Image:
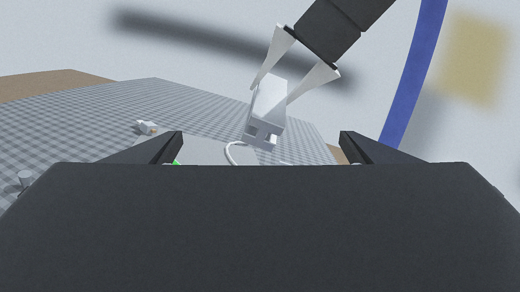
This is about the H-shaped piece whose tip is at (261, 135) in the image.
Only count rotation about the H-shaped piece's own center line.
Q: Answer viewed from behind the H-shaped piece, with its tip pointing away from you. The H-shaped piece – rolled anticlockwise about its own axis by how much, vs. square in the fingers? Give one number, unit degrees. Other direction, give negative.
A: -15
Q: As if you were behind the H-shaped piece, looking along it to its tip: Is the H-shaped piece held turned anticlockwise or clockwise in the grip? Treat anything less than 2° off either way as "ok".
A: Clockwise
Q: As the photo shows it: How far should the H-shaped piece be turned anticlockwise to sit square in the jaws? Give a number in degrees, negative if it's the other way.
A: -15
